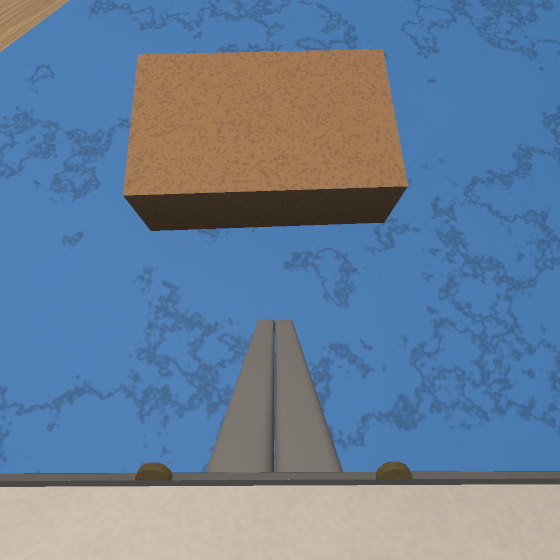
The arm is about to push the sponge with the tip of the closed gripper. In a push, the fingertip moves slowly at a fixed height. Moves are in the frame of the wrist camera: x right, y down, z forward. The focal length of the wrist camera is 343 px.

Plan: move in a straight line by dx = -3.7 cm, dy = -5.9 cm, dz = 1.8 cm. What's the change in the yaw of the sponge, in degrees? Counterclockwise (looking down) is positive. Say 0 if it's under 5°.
-16

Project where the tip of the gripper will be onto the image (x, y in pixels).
[184, 182]

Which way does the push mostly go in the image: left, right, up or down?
up

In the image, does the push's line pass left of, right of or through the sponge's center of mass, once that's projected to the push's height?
Left of it
